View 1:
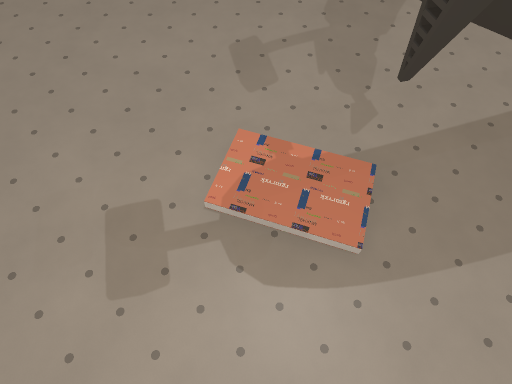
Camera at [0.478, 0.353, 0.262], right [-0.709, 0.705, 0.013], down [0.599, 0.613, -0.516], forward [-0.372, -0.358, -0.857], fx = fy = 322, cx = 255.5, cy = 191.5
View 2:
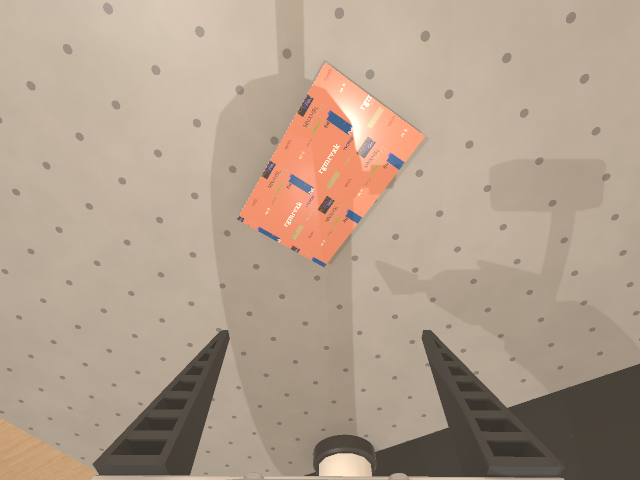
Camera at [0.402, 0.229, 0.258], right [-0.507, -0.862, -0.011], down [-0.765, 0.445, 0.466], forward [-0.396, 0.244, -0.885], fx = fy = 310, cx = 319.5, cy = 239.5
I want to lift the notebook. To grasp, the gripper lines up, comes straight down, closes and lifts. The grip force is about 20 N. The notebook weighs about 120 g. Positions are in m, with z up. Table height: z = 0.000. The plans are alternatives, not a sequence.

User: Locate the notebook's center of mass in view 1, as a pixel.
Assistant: [293, 185]

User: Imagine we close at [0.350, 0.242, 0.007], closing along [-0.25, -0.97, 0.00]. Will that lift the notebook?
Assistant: No.

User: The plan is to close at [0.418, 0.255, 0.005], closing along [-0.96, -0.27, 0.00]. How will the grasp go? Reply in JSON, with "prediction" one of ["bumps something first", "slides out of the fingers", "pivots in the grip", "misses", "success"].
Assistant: {"prediction": "bumps something first"}
